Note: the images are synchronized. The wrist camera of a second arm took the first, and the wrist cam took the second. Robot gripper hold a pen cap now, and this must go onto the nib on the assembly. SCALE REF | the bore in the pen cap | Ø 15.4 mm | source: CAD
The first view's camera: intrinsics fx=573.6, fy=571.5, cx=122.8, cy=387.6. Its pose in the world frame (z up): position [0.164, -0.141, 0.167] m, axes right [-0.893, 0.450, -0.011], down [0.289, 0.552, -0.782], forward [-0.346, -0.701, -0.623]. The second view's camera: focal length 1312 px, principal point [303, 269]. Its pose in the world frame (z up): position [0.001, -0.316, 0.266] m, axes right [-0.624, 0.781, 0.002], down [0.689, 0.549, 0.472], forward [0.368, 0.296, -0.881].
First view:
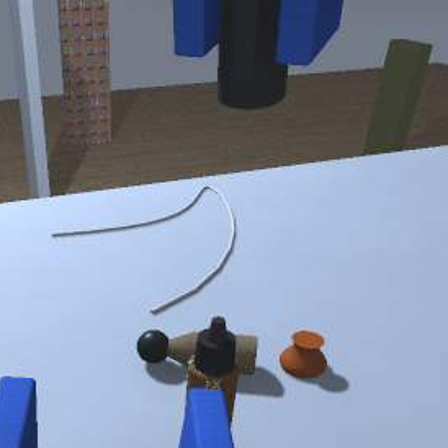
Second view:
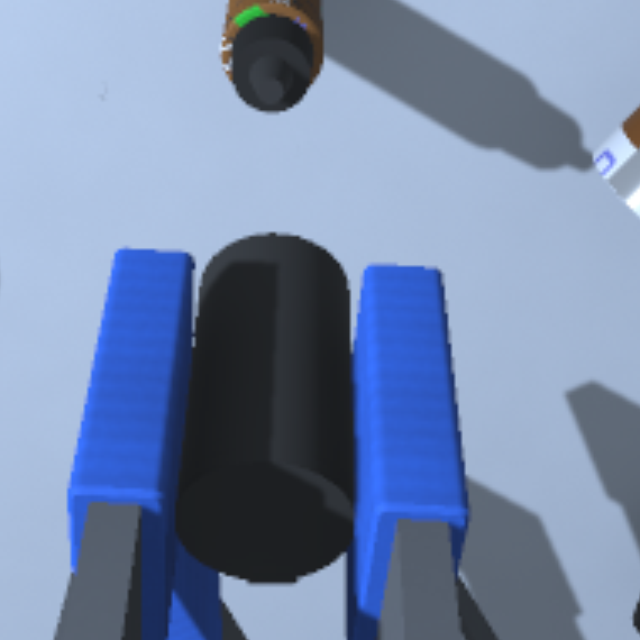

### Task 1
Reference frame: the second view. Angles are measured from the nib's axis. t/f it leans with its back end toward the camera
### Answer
false
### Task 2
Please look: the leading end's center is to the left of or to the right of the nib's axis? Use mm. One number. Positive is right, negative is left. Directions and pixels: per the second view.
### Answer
1.8
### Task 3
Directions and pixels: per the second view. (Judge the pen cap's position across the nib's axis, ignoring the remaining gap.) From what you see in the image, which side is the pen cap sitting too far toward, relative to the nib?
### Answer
The right
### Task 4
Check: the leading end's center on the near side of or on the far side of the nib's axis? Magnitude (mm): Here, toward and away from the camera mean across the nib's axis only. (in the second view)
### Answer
1.0 mm to the near side
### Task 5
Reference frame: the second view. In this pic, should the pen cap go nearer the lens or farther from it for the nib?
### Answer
Farther
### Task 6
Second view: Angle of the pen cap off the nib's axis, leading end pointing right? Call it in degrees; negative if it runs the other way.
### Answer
0
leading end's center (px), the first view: [251, 95]
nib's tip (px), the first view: [218, 319]
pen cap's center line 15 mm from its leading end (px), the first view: [255, 30]
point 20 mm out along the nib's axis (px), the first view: [224, 264]
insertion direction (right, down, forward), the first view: [0.01, 0.78, 0.62]
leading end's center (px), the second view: [274, 291]
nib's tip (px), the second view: [270, 91]
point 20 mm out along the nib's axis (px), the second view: [267, 139]
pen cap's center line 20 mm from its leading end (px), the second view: [269, 414]
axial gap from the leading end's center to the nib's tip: 67.8 mm
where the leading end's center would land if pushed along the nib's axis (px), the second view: [281, 85]
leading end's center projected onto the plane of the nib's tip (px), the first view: [225, 319]
